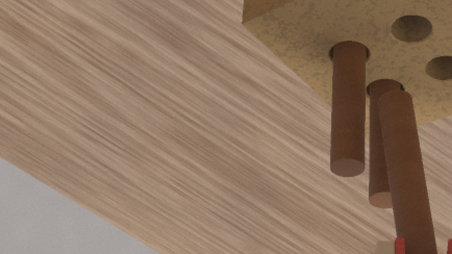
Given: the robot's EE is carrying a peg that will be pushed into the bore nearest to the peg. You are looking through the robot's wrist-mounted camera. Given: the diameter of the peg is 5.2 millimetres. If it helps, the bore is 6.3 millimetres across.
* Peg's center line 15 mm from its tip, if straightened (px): (395, 187)
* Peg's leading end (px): (394, 100)
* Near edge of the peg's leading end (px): (394, 90)
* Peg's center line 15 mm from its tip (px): (408, 186)

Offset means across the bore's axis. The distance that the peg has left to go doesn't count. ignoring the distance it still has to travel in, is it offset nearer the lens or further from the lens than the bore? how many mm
further from the lens, 2.0 mm

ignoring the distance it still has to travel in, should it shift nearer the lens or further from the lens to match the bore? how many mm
nearer the lens, 2.0 mm
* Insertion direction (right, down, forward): [0.02, -0.90, 0.43]
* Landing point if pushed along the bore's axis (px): (394, 38)
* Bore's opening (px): (411, 29)
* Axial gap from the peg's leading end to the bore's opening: 11.7 mm
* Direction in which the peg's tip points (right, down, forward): [-0.09, -0.89, 0.44]

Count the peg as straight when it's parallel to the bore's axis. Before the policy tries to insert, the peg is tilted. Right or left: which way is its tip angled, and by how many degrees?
Left, 7 degrees

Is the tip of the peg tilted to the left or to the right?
The tip is tilted to the left.
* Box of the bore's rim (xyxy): [390, 15, 432, 43]
